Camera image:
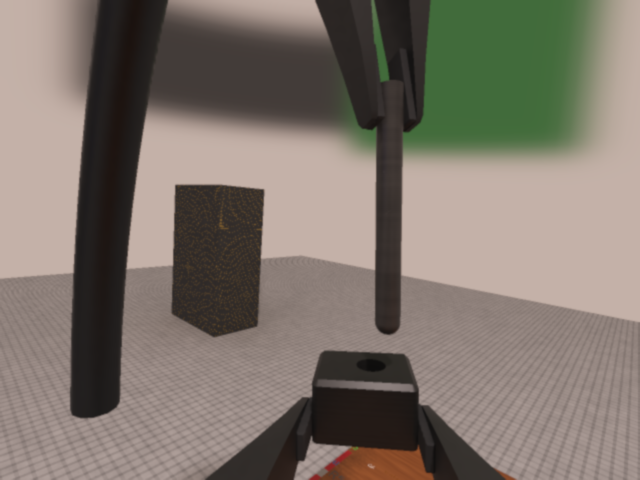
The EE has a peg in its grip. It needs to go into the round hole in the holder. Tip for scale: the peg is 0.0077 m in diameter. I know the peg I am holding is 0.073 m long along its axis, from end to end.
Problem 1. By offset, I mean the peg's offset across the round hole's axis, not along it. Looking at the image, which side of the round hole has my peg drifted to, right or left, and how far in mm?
Right, 5.0 mm
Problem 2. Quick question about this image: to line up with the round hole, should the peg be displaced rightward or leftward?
It should be displaced leftward.
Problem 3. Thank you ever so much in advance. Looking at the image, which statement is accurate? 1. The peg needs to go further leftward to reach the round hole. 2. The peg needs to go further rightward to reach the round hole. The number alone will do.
1
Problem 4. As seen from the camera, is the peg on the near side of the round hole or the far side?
near
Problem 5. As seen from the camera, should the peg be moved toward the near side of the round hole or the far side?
far
